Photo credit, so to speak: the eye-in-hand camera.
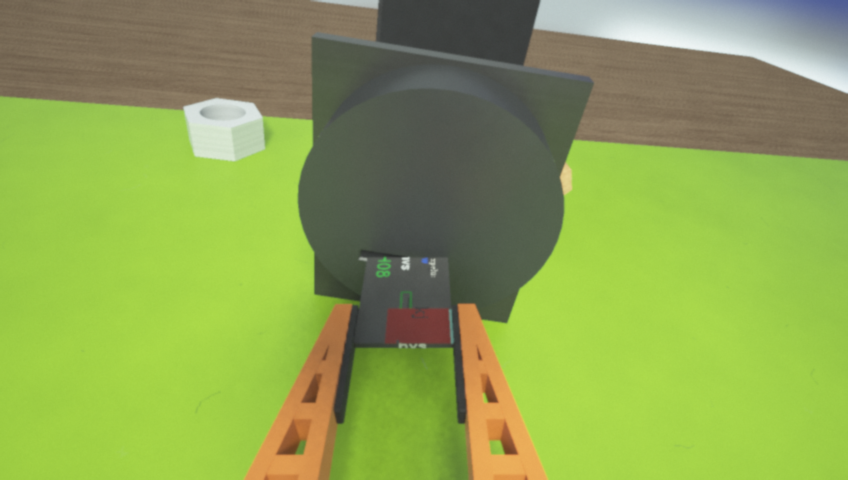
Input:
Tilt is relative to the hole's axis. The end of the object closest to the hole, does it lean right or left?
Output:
It leans left.
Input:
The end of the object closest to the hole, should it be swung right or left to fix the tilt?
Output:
It should be swung right.
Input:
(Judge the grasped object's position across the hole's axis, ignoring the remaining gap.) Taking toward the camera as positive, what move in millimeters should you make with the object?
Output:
-2 mm
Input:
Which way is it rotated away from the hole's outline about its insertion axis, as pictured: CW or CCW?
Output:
CCW
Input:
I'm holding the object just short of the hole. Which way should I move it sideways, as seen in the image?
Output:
Left.
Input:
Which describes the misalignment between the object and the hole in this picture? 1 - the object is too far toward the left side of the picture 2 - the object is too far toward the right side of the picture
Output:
2
